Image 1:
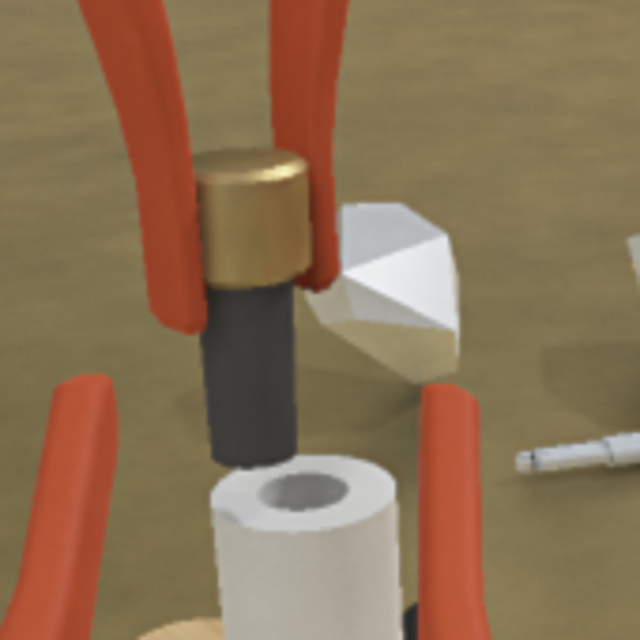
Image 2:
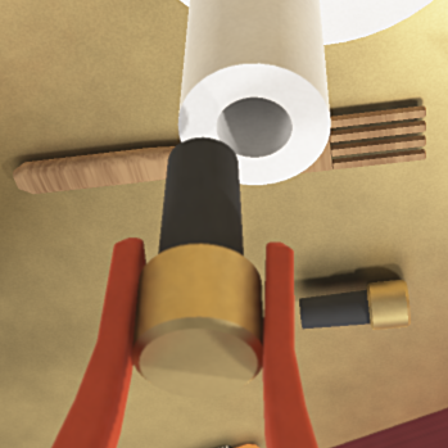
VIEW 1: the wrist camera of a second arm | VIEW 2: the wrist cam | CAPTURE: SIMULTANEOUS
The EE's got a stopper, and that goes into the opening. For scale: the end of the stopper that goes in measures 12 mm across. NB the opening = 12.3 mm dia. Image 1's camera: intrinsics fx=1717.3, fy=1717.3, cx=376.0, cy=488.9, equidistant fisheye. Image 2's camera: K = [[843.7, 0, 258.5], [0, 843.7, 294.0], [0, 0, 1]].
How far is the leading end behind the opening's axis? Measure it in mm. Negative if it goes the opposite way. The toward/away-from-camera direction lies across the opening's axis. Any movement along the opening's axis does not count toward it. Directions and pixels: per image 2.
1

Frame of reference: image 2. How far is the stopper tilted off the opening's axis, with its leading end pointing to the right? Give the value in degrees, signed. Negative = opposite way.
-1.5
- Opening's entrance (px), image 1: (303, 491)
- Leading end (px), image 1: (254, 453)
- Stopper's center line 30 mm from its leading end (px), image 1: (240, 223)
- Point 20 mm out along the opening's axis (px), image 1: (293, 348)
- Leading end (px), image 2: (203, 165)
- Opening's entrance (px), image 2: (254, 128)
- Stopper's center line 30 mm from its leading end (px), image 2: (199, 315)
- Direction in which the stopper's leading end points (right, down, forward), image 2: [-0.03, -0.76, 0.65]
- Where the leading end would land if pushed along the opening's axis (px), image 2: (205, 131)
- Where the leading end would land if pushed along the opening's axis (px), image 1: (259, 511)

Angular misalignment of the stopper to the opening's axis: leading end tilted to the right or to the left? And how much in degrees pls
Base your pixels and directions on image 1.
Left, 0.9 degrees
